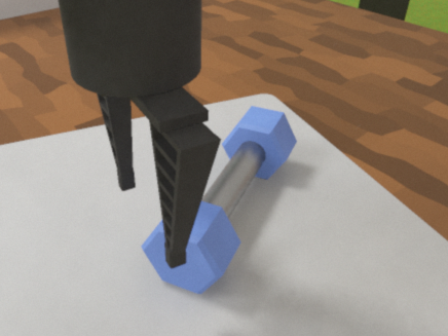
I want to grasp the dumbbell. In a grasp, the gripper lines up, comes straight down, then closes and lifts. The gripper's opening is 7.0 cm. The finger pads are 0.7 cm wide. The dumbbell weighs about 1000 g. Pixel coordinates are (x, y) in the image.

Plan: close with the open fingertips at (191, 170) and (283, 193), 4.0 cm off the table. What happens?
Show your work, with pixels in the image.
Way in: clear.
Between the pads: nothing. They close 0.3 cm short of it.
Answer: The fingers miss it, and close on air.
